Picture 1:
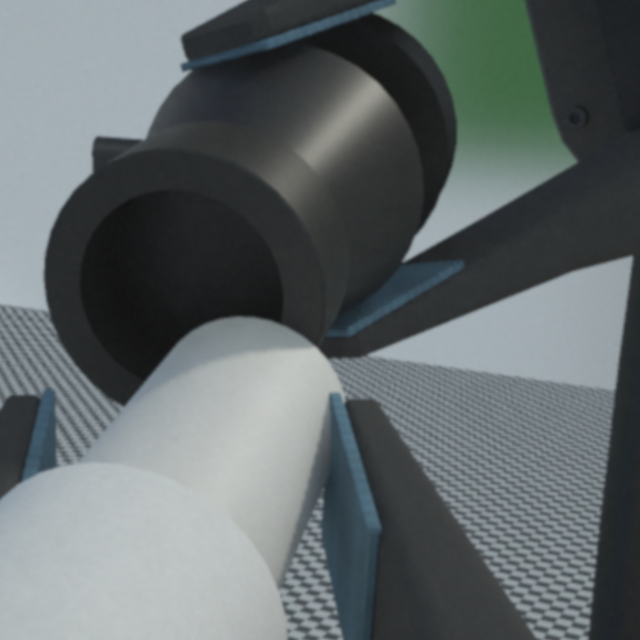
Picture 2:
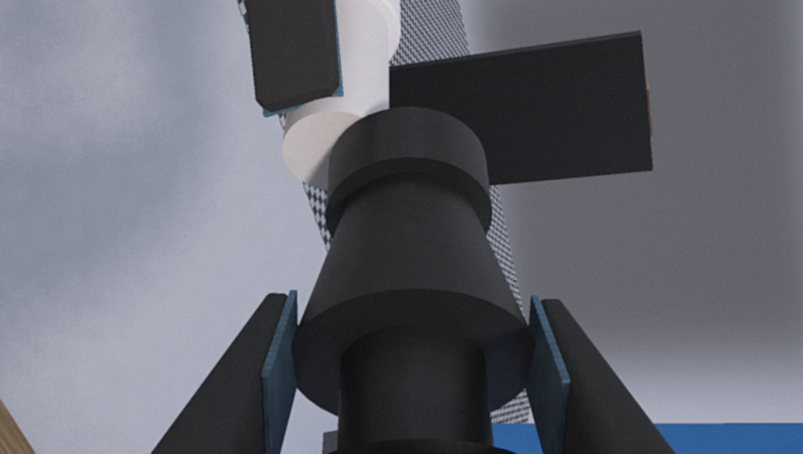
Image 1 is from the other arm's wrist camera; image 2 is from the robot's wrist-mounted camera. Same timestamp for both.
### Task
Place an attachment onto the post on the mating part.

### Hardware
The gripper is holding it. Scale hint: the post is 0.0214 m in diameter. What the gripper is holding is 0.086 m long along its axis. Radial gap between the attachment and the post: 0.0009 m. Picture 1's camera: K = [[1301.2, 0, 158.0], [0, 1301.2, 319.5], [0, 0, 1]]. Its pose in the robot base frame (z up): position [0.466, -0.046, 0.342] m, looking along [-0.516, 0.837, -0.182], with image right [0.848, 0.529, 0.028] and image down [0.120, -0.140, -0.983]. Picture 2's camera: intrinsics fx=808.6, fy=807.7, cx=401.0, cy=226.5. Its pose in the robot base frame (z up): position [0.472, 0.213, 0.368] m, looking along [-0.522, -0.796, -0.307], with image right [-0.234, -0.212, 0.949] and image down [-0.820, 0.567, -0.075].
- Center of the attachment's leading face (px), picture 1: [179, 293]
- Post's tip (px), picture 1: [249, 409]
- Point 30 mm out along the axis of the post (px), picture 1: [305, 319]
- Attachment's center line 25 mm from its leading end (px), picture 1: [236, 231]
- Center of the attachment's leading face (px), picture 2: [407, 167]
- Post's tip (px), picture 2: [335, 153]
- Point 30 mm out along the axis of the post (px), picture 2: [328, 266]
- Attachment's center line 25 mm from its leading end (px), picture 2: [410, 260]
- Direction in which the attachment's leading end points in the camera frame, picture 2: [-0.01, -0.73, 0.68]
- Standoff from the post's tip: 0.2 mm
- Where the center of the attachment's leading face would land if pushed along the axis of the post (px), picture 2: [407, 167]
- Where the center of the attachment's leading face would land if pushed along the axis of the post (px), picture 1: [178, 293]
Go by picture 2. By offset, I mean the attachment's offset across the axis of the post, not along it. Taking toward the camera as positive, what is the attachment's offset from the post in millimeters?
-3.5 mm
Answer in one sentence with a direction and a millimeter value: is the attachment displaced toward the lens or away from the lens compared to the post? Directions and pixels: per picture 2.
It is displaced 3.5 mm away from the lens.
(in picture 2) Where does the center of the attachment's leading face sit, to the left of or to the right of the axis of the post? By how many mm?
14.6 mm right
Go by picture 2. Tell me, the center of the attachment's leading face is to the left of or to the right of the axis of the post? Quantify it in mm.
14.6 mm right
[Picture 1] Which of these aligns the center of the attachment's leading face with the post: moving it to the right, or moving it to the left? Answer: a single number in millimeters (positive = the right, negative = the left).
8.2
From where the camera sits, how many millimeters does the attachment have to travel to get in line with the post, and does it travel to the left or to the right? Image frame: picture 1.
8.2 mm, to the right
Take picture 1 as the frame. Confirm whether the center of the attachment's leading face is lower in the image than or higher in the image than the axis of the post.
Higher
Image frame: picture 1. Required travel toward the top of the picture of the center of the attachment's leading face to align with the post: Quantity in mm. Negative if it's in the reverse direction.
-12.5
